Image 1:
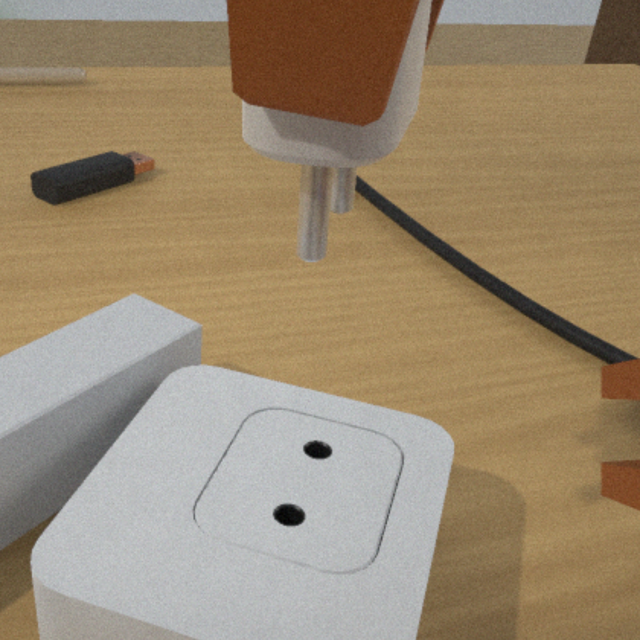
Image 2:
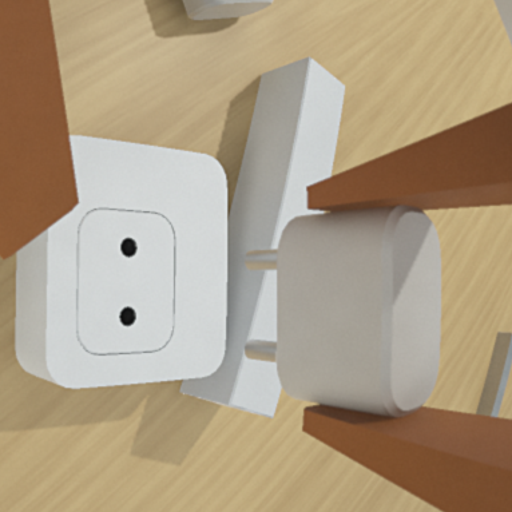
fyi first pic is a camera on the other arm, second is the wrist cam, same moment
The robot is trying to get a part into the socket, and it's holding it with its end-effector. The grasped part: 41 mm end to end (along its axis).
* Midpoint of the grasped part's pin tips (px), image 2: (250,304)
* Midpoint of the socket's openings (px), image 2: (128,282)
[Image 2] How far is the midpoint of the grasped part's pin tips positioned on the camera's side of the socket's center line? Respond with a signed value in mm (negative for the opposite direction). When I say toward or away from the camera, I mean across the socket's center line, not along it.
-3
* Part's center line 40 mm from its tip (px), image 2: (413,311)
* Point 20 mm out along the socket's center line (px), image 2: (171,282)
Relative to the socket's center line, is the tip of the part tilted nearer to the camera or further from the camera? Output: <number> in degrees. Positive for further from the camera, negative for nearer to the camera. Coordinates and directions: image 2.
-3
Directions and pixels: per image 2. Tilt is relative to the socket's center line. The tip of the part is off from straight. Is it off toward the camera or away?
toward
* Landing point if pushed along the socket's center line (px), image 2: (136,298)
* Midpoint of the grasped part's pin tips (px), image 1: (326,232)
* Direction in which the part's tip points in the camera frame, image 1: [-0.02, 0.84, 0.55]
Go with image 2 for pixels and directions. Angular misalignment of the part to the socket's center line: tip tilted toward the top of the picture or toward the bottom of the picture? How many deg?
Down, 1°
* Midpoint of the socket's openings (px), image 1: (304,480)
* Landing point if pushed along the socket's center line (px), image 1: (296,462)
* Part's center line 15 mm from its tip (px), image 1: (333,134)
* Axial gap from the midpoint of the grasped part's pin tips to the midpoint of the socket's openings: 46 mm
